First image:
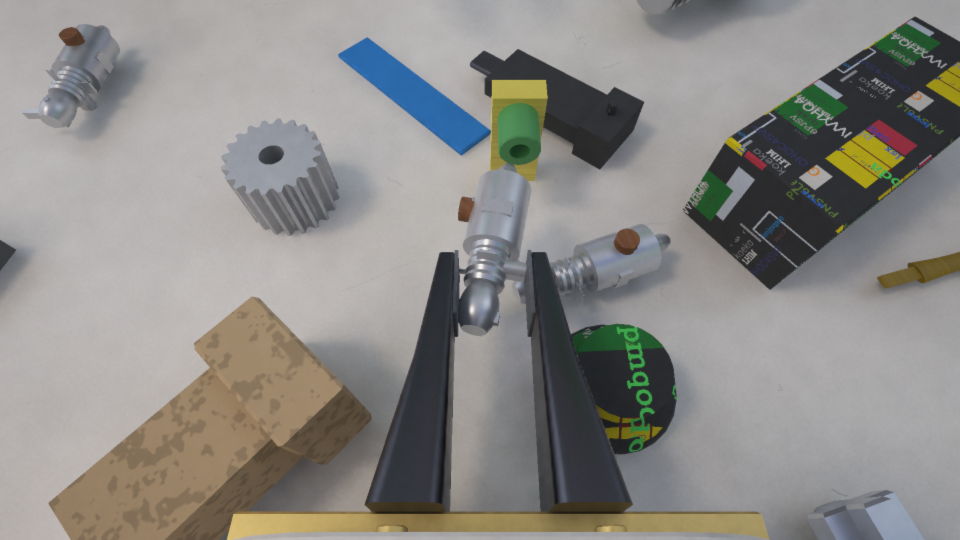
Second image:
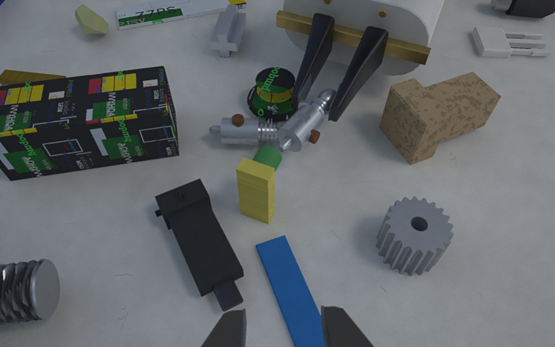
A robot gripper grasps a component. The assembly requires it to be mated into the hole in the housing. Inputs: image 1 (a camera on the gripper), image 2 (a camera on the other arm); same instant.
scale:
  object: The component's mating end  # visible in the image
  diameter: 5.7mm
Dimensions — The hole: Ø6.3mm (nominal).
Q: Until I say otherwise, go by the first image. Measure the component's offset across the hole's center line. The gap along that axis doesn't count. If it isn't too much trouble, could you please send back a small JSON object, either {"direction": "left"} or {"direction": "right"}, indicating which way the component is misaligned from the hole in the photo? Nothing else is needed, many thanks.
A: {"direction": "left"}
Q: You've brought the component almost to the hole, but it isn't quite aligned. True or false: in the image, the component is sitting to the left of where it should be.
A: True
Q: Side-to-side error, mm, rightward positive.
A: -3.4 mm
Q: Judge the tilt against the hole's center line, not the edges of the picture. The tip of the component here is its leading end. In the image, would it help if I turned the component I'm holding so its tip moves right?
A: No
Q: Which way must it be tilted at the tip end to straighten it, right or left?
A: left
